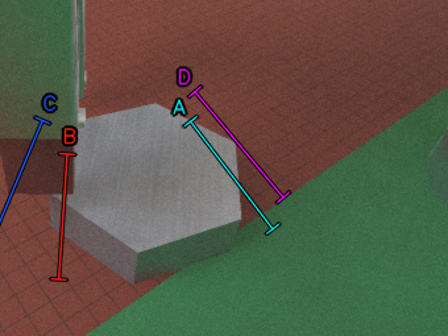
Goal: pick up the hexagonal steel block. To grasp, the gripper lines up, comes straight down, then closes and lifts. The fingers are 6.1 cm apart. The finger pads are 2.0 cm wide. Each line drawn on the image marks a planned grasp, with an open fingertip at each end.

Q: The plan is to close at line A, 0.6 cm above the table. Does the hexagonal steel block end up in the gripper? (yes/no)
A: no
